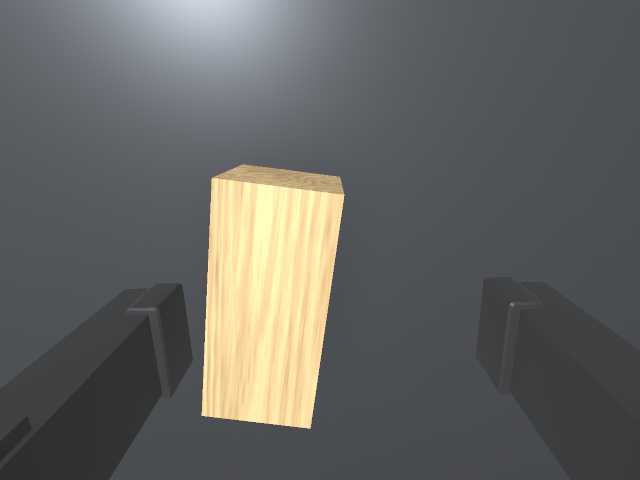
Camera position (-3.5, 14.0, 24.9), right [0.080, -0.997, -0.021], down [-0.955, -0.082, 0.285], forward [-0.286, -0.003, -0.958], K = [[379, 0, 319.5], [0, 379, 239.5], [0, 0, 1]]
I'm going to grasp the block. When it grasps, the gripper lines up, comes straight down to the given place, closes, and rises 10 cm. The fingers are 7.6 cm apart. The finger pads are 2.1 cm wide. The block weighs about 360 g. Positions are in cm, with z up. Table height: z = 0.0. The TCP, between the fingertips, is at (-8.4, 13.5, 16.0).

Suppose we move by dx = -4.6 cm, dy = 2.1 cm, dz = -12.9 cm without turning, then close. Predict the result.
A finger hits the block on the way in.

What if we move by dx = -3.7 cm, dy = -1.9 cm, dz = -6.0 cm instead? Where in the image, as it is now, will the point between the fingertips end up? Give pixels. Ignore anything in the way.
(366, 331)

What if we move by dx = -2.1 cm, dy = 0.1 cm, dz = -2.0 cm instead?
(324, 349)
